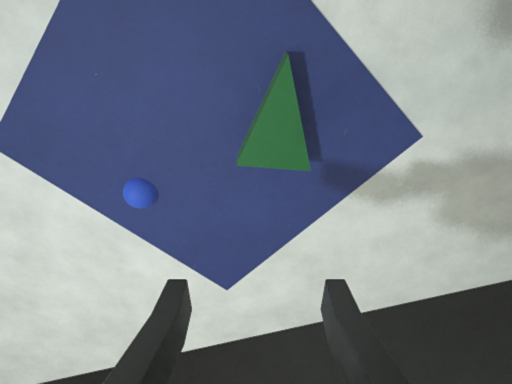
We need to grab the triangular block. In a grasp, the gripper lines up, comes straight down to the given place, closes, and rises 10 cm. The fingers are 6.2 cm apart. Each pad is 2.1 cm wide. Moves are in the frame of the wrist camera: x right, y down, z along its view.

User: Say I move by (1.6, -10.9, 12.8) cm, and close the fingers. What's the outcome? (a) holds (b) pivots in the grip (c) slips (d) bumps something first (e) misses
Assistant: a
